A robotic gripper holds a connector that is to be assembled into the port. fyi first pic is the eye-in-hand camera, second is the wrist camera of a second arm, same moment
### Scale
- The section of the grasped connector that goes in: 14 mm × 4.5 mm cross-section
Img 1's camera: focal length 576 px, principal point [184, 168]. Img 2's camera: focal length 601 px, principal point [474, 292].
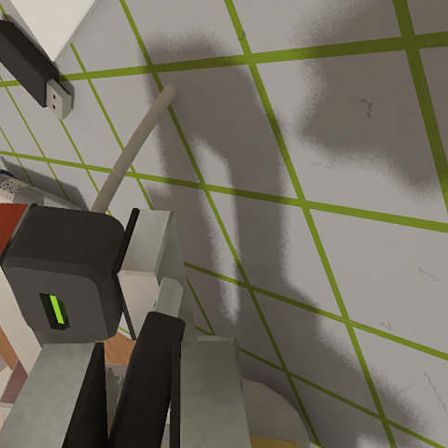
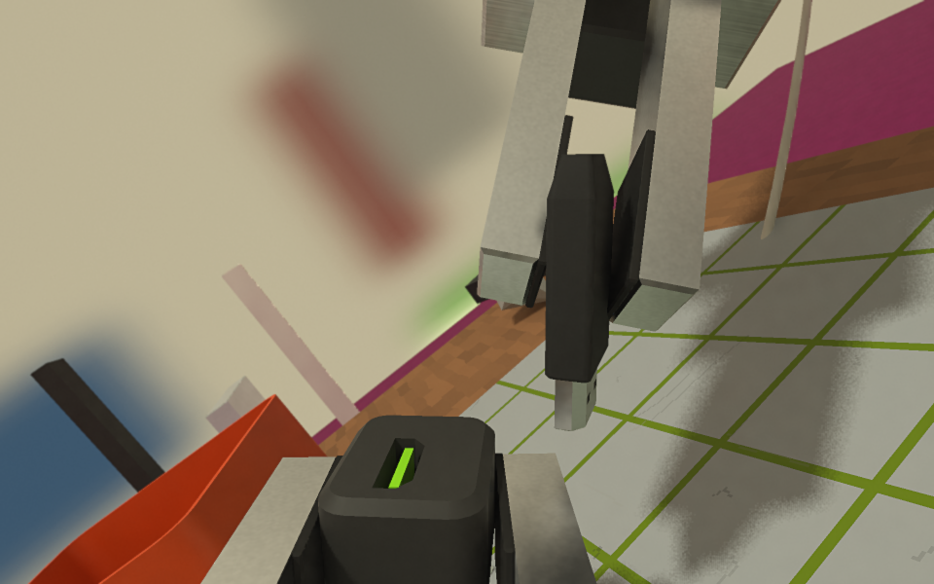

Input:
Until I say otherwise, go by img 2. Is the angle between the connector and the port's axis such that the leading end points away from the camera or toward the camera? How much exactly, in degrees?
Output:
0.0°
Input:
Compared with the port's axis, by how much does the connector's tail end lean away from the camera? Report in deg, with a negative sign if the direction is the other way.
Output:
0.0
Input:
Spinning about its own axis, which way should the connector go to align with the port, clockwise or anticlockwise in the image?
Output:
It should go anticlockwise.
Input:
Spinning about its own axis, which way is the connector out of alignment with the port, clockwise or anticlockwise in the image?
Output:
It's out clockwise.
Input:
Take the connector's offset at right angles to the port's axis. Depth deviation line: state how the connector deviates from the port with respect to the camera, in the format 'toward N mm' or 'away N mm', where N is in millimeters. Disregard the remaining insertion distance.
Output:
away 13.2 mm
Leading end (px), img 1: [167, 297]
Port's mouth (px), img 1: [55, 312]
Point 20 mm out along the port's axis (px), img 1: [22, 398]
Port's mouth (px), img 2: [401, 461]
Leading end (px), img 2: [577, 413]
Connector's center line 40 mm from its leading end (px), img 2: [583, 166]
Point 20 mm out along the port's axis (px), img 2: [395, 329]
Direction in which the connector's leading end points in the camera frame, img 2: [0.01, 0.97, 0.22]
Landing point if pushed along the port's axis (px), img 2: [577, 422]
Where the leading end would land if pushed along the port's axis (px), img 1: [168, 291]
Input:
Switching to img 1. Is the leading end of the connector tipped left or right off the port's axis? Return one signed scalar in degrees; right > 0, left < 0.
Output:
0.0
